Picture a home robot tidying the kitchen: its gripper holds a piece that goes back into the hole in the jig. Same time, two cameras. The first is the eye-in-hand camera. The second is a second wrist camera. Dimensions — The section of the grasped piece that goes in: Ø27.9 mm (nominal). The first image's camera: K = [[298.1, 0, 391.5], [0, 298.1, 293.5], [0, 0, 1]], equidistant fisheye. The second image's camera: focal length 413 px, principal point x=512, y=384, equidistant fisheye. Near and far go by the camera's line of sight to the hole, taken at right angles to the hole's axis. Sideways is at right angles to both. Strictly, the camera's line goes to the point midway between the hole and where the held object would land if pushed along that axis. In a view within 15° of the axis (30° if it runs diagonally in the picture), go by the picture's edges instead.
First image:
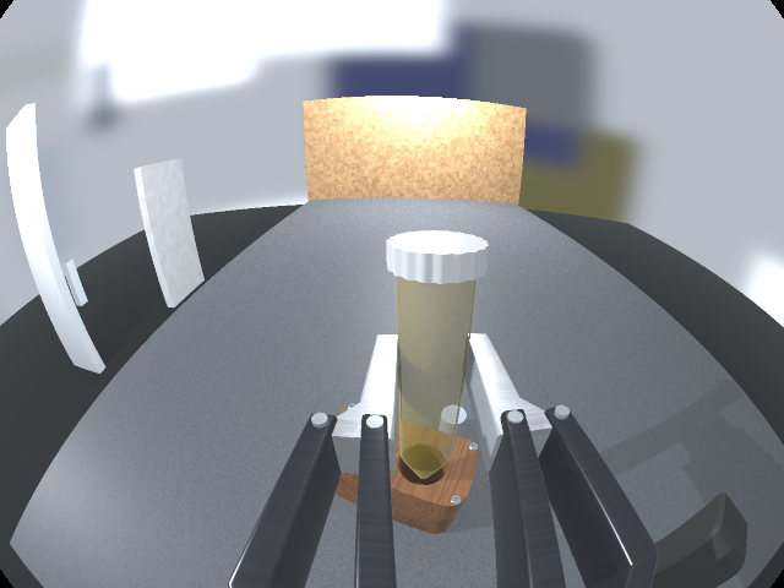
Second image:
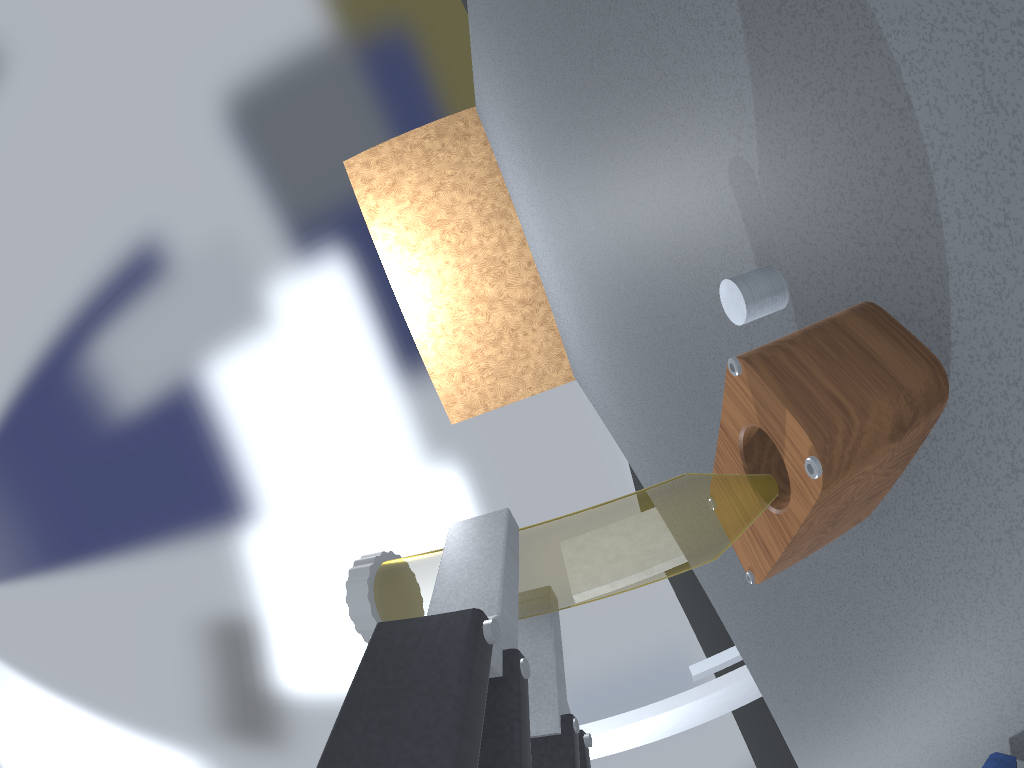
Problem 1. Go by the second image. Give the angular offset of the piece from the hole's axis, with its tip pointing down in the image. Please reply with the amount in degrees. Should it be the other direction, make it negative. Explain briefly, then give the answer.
Tip at x=773, y=485
50 mm back along its center line: x=621, y=545
If it were straight, that would be at x=623, y=552
The difference has a component of 7.0 px up in the image
At about 3.35 px/mm, that's 7.0 / 3.35 = 2.1 mm
Its tail end leans asin(2.1 / 50) = 2° that way, so its tip points down in the image
So: 2
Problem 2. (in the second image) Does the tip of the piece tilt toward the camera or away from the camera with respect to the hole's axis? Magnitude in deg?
toward, 5°
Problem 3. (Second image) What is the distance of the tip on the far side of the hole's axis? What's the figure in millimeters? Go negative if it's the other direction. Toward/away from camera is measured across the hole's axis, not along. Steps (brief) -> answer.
The second image: tip at x=773, y=485, hole at x=763, y=469
The first image: tip at x=423, y=474, hole at x=423, y=463
Let g be the gap along the axis, d the offset away from the second image's camera, and s the offset downward in the second image
s ≈ 5.9 mm
In the second image it looks -1.0 mm out along the axis: 0.91 g + 0.42 d - 0.01 s = -1.0
In the first image it looks 1.1 mm across the axis (right is positive): -0.83 d - 0.56 s = 1.1
Solving: g = 1.4 mm, d = -5.3 mm
So: -5.3
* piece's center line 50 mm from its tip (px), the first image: x=428, y=419
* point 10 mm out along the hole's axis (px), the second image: x=737, y=482
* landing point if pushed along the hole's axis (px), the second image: x=776, y=483
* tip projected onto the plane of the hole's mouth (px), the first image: x=423, y=475
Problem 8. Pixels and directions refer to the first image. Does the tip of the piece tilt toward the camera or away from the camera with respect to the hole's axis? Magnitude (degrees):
toward, 5°
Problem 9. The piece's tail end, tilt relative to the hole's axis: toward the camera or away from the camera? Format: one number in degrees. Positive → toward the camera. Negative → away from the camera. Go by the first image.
-5
